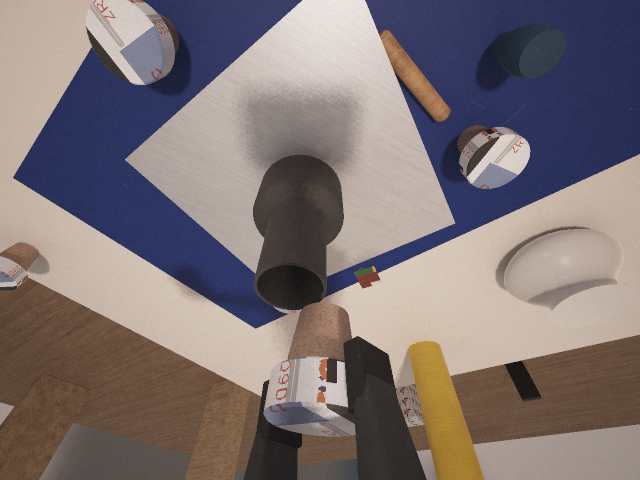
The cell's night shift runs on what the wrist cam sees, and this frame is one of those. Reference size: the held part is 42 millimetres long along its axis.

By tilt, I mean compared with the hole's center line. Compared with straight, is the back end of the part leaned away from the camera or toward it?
Away from the camera

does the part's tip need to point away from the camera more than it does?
yes

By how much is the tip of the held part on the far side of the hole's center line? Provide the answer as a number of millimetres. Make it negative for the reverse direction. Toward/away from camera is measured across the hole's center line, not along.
15

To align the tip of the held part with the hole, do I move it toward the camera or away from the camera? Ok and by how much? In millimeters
15 mm toward

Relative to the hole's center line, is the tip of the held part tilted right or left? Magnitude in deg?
3° right

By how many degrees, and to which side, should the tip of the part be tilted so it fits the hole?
3° to the left
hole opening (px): [290, 288]
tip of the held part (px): [324, 316]
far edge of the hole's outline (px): [290, 308]
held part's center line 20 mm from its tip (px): [321, 359]
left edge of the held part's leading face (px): [299, 314]
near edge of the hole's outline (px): [289, 265]
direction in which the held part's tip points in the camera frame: [0.08, -0.70, 0.71]
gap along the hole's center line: 3 mm
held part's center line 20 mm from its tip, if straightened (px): [324, 358]
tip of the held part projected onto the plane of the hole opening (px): [324, 311]
